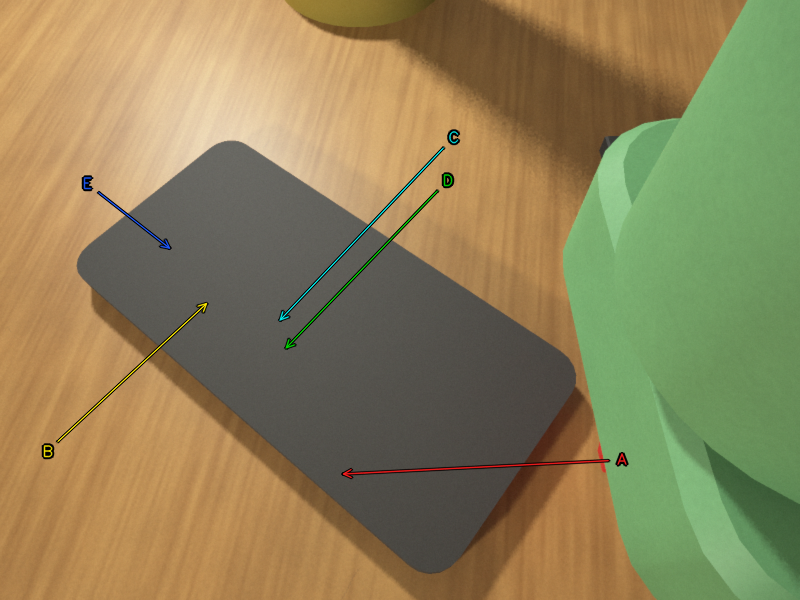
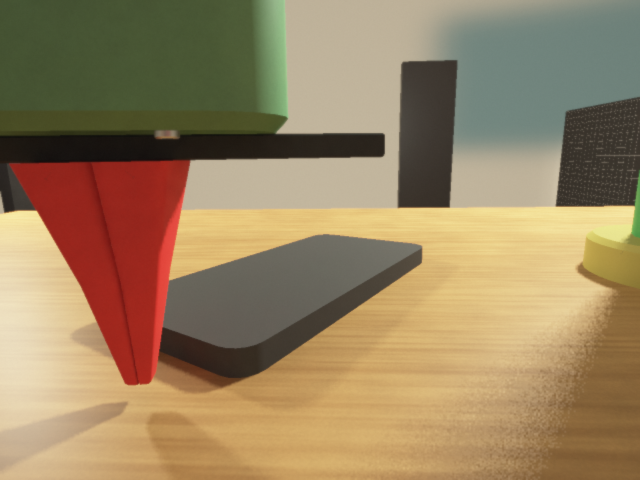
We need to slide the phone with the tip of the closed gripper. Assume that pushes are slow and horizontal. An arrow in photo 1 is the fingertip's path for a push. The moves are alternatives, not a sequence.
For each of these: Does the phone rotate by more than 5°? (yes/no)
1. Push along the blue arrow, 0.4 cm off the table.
no
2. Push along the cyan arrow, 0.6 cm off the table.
yes
